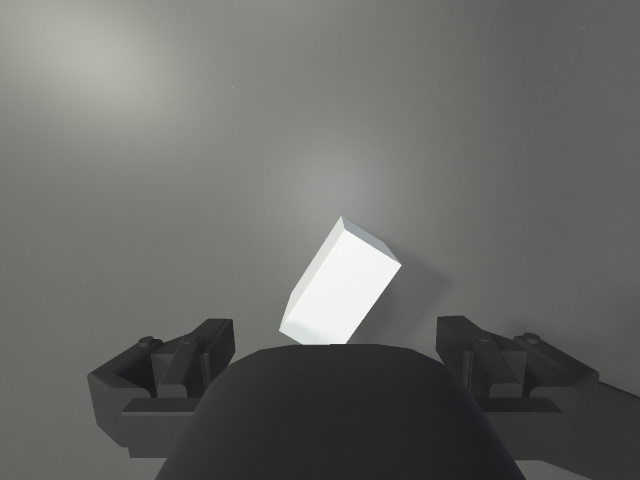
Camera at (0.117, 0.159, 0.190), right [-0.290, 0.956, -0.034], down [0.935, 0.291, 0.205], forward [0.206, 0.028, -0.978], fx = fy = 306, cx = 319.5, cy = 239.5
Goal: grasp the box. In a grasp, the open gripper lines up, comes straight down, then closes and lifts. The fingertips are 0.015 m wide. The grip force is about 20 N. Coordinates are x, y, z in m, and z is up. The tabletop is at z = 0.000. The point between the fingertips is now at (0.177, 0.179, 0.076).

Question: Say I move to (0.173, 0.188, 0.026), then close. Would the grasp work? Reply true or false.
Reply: true

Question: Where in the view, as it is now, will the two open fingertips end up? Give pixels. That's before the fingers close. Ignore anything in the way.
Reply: (278, 289) and (424, 286)

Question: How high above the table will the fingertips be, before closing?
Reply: 0.026 m
